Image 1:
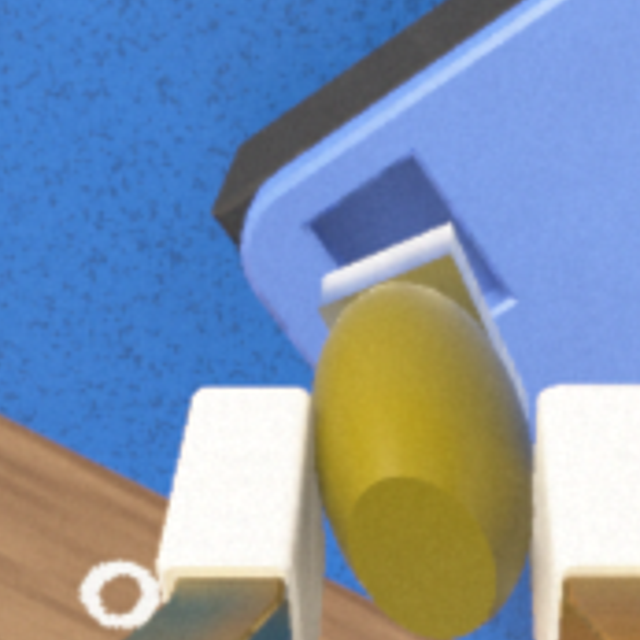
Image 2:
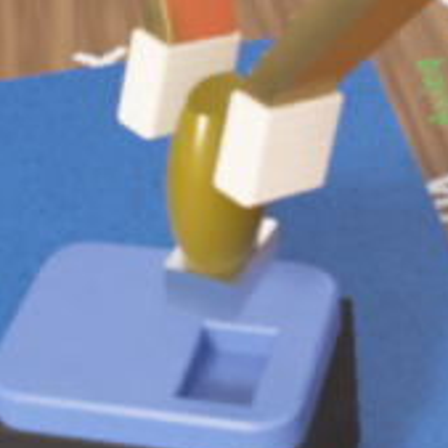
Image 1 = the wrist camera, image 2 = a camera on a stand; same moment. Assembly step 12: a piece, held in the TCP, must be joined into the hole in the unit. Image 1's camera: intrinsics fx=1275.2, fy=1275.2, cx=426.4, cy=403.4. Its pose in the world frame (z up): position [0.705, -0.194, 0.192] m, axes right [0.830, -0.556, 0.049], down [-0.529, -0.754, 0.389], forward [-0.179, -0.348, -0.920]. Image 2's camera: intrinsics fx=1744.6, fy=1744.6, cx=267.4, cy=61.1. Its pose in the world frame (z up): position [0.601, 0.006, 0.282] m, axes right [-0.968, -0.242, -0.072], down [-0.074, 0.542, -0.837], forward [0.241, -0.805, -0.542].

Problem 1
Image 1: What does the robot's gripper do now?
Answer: Swing the piece's tail end 4 degrees right, pivoting on its tip. Roll it 10 degrees counterclockwise, as seen from its tail end. Shift the piece 1 mm left and 2 mm towards the camera. Then slide it straight in.
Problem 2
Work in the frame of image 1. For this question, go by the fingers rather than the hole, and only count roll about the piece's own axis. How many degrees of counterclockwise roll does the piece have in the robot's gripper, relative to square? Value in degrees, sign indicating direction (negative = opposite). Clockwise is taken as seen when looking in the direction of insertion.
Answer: 23
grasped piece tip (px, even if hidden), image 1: [427, 331]
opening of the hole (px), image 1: [411, 264]
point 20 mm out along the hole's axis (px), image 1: [418, 321]
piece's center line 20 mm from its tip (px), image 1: [425, 416]
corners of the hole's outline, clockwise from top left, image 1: [308, 227], [412, 156], [510, 300], [409, 365]
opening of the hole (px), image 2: [226, 362]
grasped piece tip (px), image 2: [222, 283]
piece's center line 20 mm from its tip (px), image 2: [220, 200]
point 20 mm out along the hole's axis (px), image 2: [217, 283]
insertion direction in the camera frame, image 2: [0.07, 0.84, 0.54]
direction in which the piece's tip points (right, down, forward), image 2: [0.00, 0.83, 0.56]
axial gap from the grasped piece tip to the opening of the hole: 18 mm
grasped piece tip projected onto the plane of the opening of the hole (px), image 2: [230, 355]
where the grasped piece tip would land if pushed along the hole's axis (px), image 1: [419, 278]
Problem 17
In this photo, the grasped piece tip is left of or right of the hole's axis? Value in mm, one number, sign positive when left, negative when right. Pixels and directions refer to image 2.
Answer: -1
